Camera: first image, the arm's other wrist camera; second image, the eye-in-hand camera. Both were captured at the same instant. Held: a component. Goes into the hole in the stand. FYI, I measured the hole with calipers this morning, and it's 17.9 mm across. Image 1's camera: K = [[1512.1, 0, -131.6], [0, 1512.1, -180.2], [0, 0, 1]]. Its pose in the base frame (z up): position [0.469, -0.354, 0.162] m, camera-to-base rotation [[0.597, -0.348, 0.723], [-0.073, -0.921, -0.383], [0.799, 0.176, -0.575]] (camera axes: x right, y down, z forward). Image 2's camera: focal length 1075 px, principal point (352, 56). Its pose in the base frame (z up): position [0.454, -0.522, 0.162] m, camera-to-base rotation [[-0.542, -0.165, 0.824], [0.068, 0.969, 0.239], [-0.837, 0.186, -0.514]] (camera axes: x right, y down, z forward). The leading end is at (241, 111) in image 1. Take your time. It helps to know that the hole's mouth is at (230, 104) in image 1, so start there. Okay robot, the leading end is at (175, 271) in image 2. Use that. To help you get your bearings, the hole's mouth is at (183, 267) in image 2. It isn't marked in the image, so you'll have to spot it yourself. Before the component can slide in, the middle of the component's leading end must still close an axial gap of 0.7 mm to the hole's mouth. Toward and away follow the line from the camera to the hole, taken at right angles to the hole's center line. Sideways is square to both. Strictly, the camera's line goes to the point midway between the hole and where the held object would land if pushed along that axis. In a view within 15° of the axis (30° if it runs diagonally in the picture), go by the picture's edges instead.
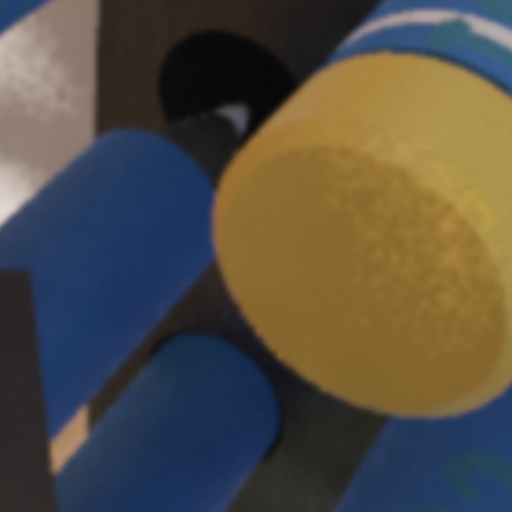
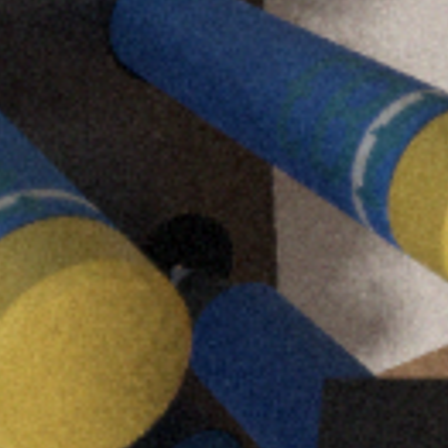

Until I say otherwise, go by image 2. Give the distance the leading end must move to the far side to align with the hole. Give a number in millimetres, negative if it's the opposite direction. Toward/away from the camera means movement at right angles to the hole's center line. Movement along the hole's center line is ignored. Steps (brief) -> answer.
Image 2: leading end at (175, 271), hole at (183, 267)
Image 1: leading end at (241, 111), hole at (230, 104)
Let g be the gap along the axis, d the offset away from image 2's camera, and s the offset downward in image 2
s ≈ 1.3 mm
In image 2 it looks -0.3 mm out along the axis: 0.58 g + 0.81 d - 0.01 s = -0.3
In image 1 it looks -0.4 mm out along the axis: 0.59 g - 0.28 d - 0.76 s = -0.4
Solving: g = 0.6 mm, d = -0.8 mm
=> 0.8
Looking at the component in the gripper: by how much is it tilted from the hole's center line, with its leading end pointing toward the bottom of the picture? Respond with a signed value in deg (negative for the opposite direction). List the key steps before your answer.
Leading end at (175, 271)
30 mm back along its center line: (267, 361)
If it were straight, that would be at (267, 361)
The difference has a component of 0.0 px toward the top of the picture
At about 7.64 px/mm, that's 0.0 / 7.64 = 0.0 mm
Its tail end leans asin(0.0 / 30) = 0° that way
=> 0
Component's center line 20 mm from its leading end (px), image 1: (158, 193)
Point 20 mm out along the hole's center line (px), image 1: (147, 186)
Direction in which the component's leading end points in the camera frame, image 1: [0.60, -0.27, 0.75]
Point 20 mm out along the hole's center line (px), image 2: (241, 323)
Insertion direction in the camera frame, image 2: [-0.55, -0.24, 0.80]
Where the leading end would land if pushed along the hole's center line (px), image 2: (174, 270)
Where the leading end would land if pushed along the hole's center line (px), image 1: (243, 108)
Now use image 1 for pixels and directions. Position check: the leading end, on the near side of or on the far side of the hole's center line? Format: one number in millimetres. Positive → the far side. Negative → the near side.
-0.9
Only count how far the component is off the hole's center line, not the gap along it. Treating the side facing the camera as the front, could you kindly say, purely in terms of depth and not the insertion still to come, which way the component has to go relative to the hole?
Toward the back
